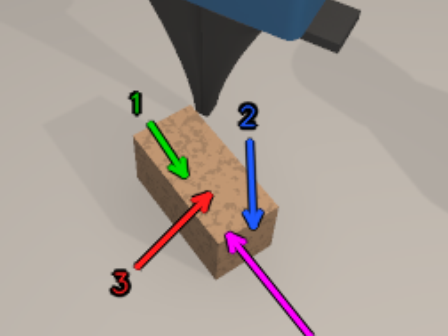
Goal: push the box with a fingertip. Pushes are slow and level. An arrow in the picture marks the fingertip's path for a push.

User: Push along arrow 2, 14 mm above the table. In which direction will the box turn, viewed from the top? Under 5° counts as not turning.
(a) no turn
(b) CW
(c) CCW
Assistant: b
